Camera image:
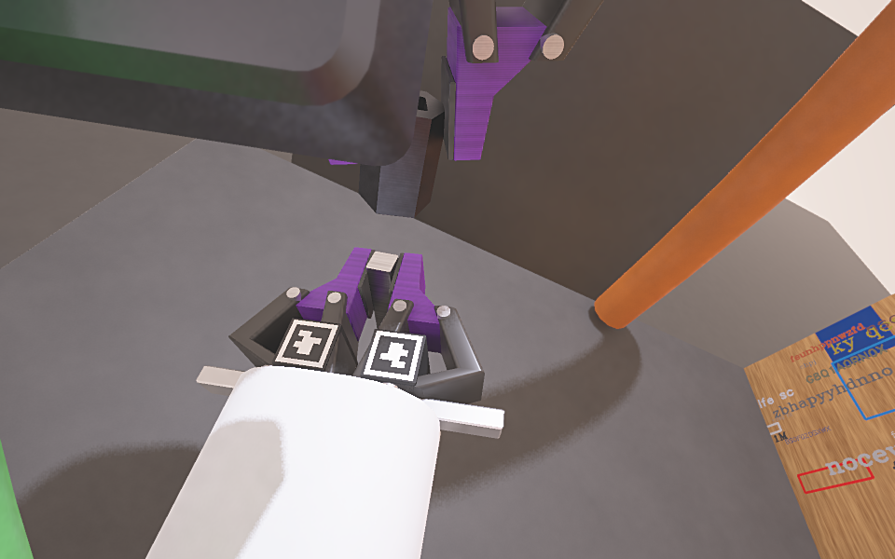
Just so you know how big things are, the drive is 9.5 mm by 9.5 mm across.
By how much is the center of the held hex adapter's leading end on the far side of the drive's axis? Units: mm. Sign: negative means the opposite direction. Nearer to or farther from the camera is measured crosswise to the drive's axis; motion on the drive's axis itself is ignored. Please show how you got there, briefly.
Leading end at (394, 198), drive at (382, 261)
Gap along the axis ≈ 30.0 mm
Pushed straight on, it lands at (401, 269)
Its miss has a component of 9.7 px towards the camera
Scale that way ≈ 1.81 px/mm
Offset = 9.7 / 1.81 = 5.4 mm
=> -5.4
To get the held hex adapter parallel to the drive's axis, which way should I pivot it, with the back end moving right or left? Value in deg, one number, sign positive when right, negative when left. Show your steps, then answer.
Leading end at (394, 198)
10 mm back along its center line: (398, 169)
If it were straight, that would be at (392, 169)
The difference has a component of 6.5 px right
At about 3.41 px/mm, that's 6.5 / 3.41 = 1.9 mm
Its back end leans asin(1.9 / 10) = 11° that way, so its leading end points left
=> -11
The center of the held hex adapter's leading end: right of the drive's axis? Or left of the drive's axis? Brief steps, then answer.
Leading end at (394, 198), drive at (382, 261)
Gap along the axis ≈ 30.0 mm
Pushed straight on, it lands at (401, 269)
Its miss has a component of 17.8 px right
Scale that way ≈ 2.73 px/mm
Offset = 17.8 / 2.73 = 6.5 mm
=> right
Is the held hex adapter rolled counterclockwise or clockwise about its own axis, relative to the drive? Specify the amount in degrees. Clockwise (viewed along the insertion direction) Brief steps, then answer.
Across its leading end, its midline runs from (360, 194) to (427, 202)
Matched to the drive, that would run from (363, 188) to (426, 208)
So it's rolled about 20° counterclockwise
=> 20° counterclockwise
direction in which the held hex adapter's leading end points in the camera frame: [-0.20, 0.72, 0.67]
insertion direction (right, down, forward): [-0.02, 0.71, 0.70]
